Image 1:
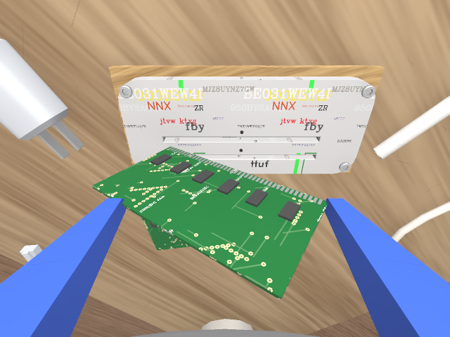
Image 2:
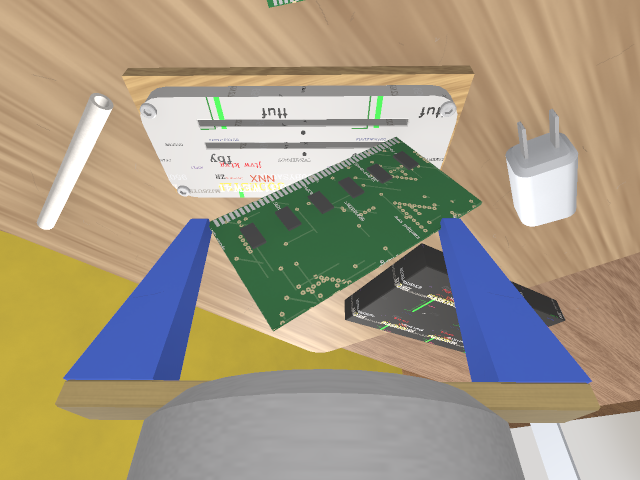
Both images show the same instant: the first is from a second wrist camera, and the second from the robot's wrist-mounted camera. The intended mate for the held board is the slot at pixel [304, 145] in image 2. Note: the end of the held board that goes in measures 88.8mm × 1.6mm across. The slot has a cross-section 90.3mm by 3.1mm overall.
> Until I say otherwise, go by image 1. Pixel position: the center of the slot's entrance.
[241, 139]

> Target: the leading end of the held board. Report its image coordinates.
[235, 170]

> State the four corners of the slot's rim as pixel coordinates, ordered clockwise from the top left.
[164, 137], [318, 137], [317, 142], [164, 142]

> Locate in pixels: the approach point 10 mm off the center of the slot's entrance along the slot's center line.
[242, 147]

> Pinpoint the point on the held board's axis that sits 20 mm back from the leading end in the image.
[211, 190]

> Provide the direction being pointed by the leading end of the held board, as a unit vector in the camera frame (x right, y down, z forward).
[0.56, -0.43, 0.71]

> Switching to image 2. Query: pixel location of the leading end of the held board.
[311, 176]

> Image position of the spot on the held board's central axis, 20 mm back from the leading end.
[340, 206]

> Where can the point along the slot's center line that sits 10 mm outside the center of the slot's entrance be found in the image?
[303, 159]

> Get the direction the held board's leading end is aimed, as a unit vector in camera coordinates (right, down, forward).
[-0.56, -0.66, 0.51]

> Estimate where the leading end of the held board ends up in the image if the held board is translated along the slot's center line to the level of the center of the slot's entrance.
[312, 137]

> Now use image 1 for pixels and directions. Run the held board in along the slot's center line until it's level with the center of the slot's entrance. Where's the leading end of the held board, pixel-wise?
[233, 146]

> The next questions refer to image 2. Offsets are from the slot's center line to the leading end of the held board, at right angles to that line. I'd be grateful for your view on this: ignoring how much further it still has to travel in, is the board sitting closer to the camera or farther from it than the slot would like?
closer

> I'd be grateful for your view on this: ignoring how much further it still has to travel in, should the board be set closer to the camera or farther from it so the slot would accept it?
farther

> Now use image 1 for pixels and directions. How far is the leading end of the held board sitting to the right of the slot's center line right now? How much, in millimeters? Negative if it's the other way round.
-4.7

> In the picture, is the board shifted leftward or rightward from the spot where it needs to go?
It's shifted leftward.
